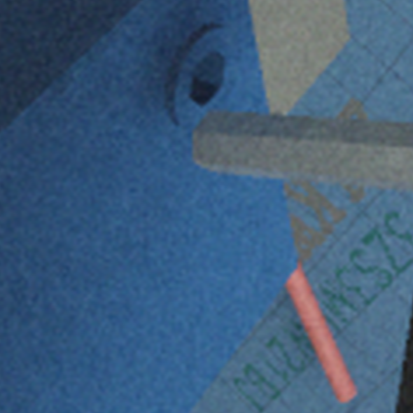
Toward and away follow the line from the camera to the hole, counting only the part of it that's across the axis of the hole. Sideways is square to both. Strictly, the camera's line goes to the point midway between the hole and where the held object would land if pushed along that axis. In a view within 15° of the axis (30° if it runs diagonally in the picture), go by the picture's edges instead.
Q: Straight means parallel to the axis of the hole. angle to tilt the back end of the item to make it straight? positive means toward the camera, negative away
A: -12°

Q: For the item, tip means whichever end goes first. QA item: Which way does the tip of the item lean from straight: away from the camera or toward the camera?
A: The tip leans 12° away from the camera.

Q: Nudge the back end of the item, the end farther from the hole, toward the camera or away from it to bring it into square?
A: Away from it

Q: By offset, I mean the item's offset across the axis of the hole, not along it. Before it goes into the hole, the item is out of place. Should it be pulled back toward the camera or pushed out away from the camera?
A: Pushed out

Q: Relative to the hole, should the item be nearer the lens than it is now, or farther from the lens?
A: Farther

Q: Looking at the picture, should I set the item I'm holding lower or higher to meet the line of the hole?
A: higher

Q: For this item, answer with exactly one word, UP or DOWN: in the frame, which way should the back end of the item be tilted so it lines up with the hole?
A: DOWN

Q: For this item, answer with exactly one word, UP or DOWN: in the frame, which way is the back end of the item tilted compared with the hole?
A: UP
